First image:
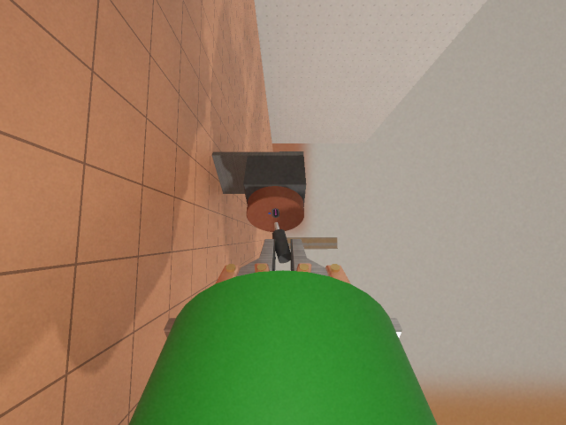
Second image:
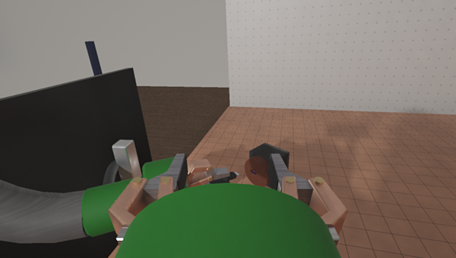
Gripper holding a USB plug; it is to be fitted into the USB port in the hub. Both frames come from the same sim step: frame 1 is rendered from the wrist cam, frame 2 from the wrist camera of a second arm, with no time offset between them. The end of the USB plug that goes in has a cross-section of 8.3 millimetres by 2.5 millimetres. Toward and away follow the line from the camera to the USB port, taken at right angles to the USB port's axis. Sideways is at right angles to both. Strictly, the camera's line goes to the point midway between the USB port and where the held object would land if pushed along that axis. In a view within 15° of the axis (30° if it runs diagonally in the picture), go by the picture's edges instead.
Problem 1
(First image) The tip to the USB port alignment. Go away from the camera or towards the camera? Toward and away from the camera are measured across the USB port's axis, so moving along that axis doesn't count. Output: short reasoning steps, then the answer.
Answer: The first image: tip at (276, 225), USB port at (275, 213)
The second image: tip at (237, 173), USB port at (253, 171)
Let g be the gap along the axis, d the offset away from the first image's camera, and s the offset to the right in the first image
s ≈ 0.5 mm
In the first image it looks 8.2 mm out along the axis: 0.79 g + 0.61 d = 8.2
In the second image it looks 20.7 mm out along the axis: 0.78 g - 0.41 d - 0.47 s = 20.7
Solving: g = 20.2 mm, d = -12.7 mm
=> away
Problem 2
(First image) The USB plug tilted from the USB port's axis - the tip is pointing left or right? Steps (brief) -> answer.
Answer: Tip at (276, 225)
20 mm back along its center line: (283, 251)
If it were straight, that would be at (275, 253)
The difference has a component of 7.7 px right
At about 1.67 px/mm, that's 7.7 / 1.67 = 4.6 mm
Its back end leans asin(4.6 / 20) = 13° that way, so its tip points left
=> left
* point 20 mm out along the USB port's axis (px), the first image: (275, 235)
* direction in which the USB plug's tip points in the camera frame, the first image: [-0.23, -0.75, 0.61]
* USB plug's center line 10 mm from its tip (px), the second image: (232, 175)
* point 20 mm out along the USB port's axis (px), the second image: (243, 178)
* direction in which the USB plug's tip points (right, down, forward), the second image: [0.73, -0.08, 0.68]
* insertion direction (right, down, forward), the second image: [0.72, -0.30, 0.62]
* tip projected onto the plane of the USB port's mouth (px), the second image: (246, 167)
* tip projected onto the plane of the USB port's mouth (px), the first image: (276, 202)
